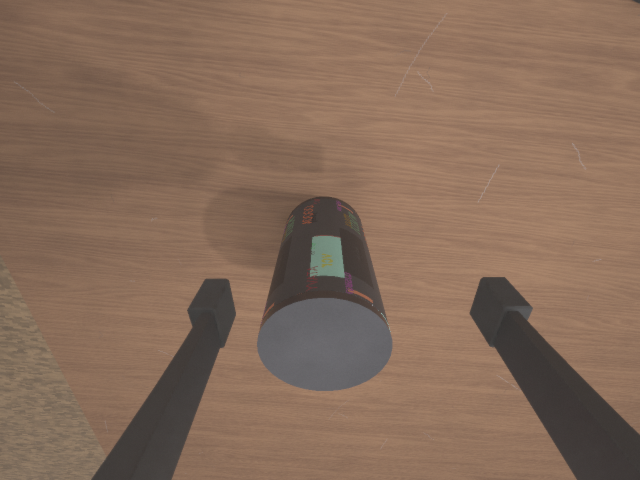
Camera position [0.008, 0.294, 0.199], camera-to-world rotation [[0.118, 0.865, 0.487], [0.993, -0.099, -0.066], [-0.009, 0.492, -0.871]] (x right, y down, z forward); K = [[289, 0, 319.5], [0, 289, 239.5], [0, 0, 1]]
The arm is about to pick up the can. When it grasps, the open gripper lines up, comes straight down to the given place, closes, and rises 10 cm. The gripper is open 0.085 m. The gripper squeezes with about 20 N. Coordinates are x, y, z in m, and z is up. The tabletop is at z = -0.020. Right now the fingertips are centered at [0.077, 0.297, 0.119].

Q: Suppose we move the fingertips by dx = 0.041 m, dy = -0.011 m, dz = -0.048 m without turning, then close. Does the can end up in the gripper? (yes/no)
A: yes

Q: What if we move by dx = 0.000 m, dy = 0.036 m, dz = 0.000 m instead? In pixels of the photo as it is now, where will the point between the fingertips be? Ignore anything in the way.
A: [457, 287]

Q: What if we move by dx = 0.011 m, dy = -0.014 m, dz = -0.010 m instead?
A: [318, 303]

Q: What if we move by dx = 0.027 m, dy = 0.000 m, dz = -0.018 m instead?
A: [353, 316]
